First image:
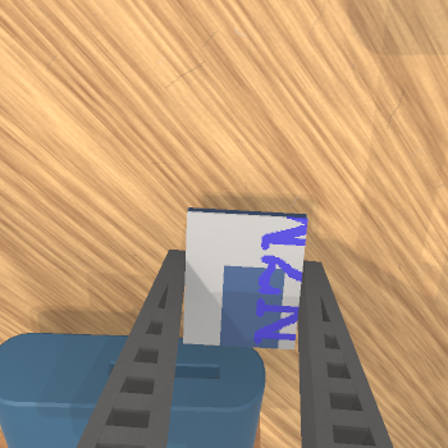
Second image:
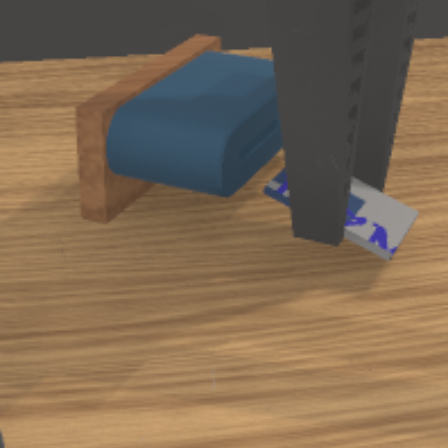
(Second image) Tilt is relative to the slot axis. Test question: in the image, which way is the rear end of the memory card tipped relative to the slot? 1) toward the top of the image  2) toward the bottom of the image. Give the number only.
2
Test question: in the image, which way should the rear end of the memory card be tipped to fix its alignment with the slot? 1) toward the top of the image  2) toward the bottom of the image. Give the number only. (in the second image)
1
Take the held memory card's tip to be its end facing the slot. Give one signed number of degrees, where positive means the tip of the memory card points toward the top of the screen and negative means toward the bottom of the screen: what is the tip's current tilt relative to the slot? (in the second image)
18
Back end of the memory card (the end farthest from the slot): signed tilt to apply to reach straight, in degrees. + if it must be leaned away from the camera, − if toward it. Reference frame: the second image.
-9°
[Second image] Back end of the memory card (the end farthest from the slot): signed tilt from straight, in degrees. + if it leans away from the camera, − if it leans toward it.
9°
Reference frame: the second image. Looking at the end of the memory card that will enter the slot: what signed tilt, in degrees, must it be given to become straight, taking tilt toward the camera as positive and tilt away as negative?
-9°
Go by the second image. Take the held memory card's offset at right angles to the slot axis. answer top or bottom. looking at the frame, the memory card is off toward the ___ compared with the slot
bottom
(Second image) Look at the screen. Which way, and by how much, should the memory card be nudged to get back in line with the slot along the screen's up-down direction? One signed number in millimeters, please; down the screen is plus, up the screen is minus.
-6.4 mm
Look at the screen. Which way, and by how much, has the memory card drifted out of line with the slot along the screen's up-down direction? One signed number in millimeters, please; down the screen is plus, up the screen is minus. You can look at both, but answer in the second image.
+6.4 mm
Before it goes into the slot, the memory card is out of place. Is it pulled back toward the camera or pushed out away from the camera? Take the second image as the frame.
Pulled back
